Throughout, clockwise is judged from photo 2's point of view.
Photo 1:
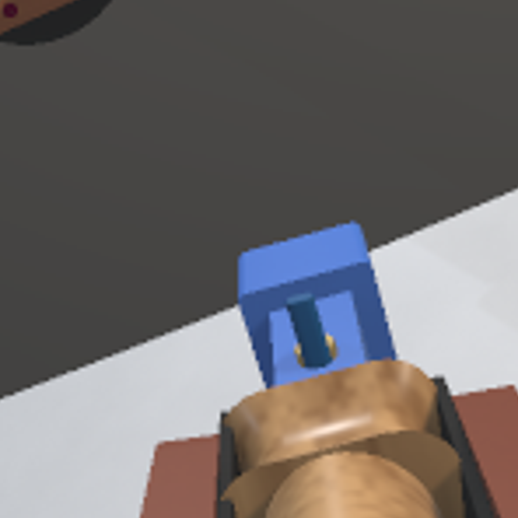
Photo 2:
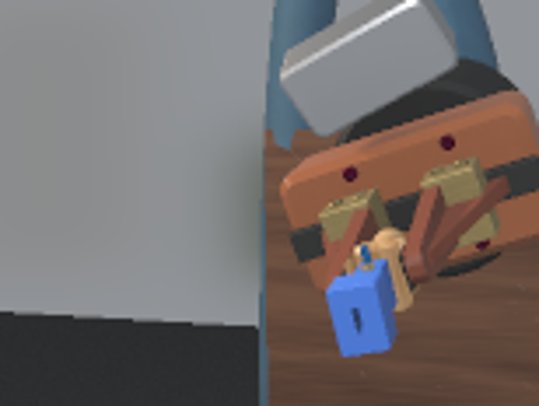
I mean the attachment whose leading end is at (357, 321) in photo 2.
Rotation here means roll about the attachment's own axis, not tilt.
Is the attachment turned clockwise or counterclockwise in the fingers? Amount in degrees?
7 degrees clockwise
